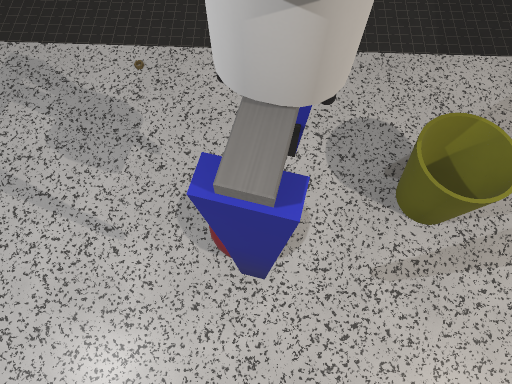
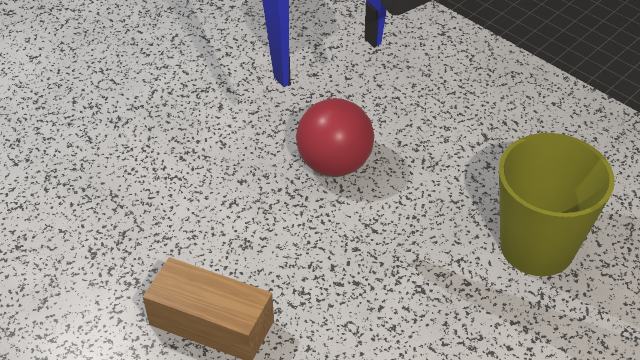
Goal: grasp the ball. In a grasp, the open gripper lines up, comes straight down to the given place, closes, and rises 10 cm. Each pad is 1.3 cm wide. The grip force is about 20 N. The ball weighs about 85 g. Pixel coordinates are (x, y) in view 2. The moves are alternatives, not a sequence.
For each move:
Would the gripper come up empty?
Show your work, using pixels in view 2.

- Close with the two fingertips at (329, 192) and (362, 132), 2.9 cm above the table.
Way in: a finger hits the ball at (356, 106).
Answer: Yes

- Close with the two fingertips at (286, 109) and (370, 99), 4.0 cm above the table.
Way in: clear.
The fingers overlap it by 1.2 cm from their tips.
They only catch its edge, so the first finger pushes it aside.
Answer: Yes
